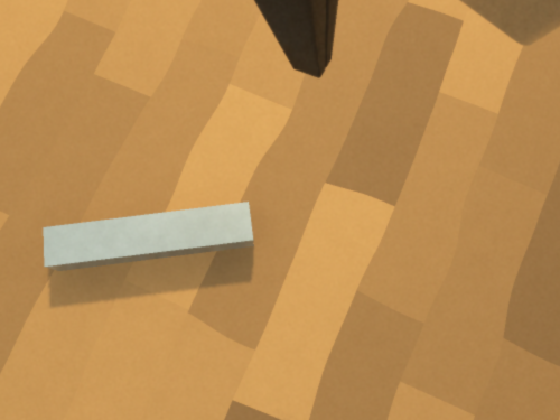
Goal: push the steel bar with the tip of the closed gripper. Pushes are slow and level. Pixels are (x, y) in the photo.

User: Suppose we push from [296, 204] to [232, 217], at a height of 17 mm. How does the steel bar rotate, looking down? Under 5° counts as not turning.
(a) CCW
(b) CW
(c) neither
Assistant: c
